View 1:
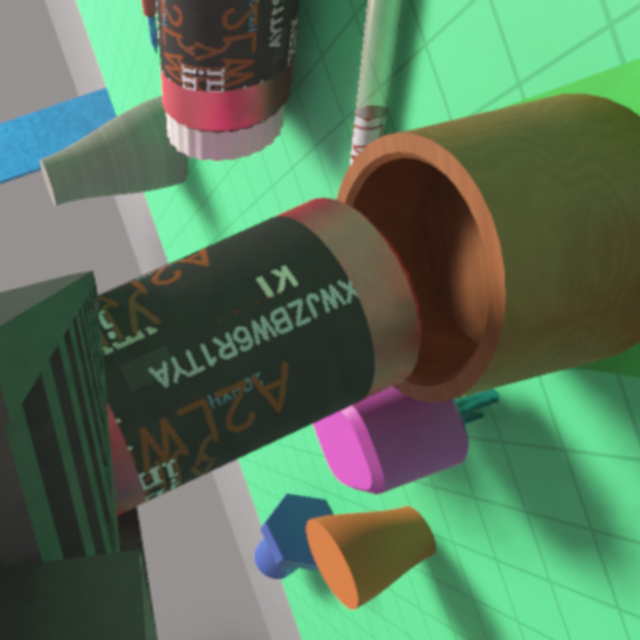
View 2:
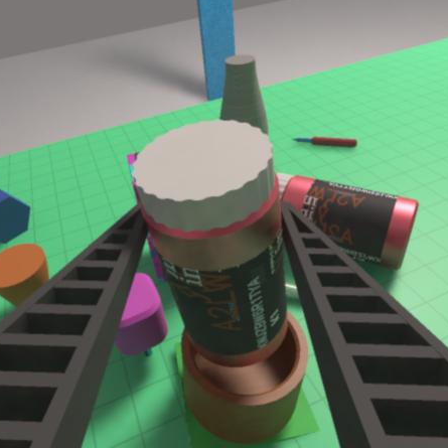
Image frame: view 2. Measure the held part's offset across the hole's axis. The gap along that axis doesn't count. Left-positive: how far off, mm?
4.2 mm
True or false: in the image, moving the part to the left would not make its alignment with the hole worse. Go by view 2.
False
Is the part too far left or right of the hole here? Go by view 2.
left
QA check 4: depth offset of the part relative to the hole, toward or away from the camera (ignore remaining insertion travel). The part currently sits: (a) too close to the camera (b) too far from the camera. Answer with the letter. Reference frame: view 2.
b
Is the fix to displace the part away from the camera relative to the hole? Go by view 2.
No
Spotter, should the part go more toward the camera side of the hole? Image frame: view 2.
Yes
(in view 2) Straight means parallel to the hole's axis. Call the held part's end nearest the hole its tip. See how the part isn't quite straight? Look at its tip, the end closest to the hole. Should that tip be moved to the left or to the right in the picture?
Left
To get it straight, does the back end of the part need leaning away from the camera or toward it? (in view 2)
Away from the camera
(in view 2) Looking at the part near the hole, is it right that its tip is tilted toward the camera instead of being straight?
No
